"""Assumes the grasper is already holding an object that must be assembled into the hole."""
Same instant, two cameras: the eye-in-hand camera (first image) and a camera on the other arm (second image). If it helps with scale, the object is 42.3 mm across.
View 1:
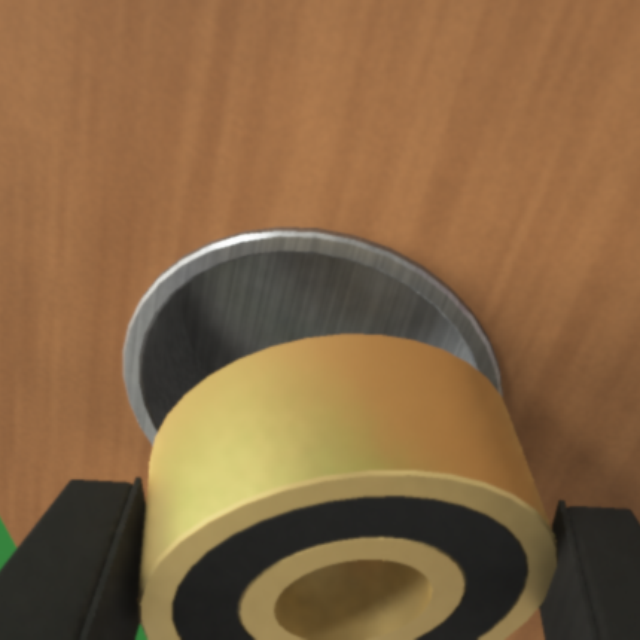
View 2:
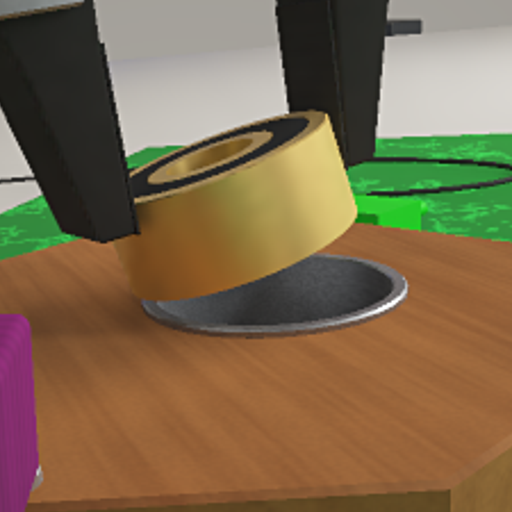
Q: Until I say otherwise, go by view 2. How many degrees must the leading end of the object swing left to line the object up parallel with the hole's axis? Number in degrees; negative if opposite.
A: 16

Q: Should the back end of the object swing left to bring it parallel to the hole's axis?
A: No

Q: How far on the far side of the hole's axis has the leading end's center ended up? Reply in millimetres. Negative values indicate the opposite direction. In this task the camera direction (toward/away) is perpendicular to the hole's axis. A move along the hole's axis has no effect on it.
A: -1

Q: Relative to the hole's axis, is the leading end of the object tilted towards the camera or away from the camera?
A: Away

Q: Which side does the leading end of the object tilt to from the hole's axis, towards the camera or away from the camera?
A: Away
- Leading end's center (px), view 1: [334, 466]
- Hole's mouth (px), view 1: [307, 402]
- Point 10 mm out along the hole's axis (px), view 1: [293, 459]
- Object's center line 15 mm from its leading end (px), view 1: [351, 584]
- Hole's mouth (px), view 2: [272, 286]
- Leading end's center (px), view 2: [242, 246]
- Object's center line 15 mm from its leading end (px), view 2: [213, 168]
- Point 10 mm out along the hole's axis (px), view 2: [269, 232]
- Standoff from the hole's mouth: 8 mm
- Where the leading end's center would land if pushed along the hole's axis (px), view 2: [244, 289]
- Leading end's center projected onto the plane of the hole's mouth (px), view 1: [342, 420]
